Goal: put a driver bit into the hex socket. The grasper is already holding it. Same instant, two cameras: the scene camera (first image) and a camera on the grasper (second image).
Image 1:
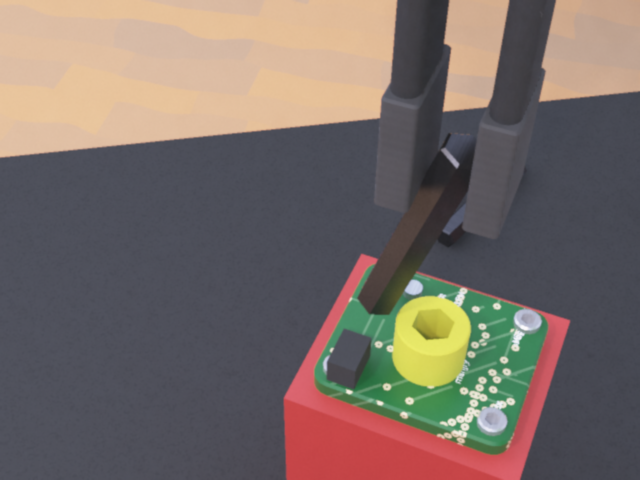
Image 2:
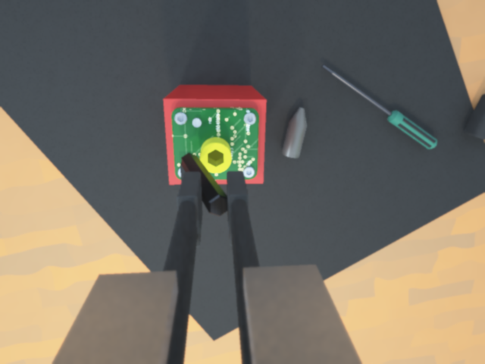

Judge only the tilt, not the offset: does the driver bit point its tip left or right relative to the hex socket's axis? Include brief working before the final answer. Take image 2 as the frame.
Tip at (189,160)
50 mm back along its center line: (214,198)
If it were straight, that would be at (180,196)
The difference has a component of 34.0 px right
At about 2.42 px/mm, that's 34.0 / 2.42 = 14.0 mm
Its back end leans asin(14.0 / 50) = 16° that way, so its tip points left
So: left
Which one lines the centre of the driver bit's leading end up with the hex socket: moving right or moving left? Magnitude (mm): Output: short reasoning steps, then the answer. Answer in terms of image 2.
Tip at (189,160), hex socket at (215,158)
Gap along the axis ≈ 2.5 mm
Pushed straight in, it lands at (189,159)
Its miss has a component of 25.9 px left
Scale that way ≈ 1.81 px/mm
Offset = 25.9 / 1.81 = 14.3 mm
So: 14.3 mm right
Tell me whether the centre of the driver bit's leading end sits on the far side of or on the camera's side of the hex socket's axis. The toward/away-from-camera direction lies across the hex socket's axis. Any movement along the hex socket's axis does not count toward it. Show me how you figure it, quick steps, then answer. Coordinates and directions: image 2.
Image 2: tip at (189,160), hex socket at (215,158)
Image 1: tip at (375,300), hex socket at (433,324)
Let g be the gap along the axis, d the offset away from image 2's camera, and s the offset to the right in image 2
s ≈ -14.3 mm
In image 2 it looks 1.6 mm out along the axis: 0.28 g + 0.95 d + 0.13 s = 1.6
In image 1 it looks 3.4 mm out along the axis: 0.62 g - 0.73 d - 0.28 s = 3.4
Solving: g = 2.5 mm, d = 2.9 mm
So: far side
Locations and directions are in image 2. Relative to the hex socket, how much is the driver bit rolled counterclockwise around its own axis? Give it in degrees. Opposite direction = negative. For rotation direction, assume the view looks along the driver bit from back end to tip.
1
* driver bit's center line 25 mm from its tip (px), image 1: (409,243)
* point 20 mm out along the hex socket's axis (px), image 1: (441,268)
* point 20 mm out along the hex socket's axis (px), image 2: (215,169)
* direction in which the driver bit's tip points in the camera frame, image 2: [-0.36, -0.39, 0.85]
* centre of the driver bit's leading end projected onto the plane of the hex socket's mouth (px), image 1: (375,306)
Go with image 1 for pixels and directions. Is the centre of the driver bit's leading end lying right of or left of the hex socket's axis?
left
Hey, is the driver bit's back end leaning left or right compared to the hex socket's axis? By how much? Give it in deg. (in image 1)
15° right
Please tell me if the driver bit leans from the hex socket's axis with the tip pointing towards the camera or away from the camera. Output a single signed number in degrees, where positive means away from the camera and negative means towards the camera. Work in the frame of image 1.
6
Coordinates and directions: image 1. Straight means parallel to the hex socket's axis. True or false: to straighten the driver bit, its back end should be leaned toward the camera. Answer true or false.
false
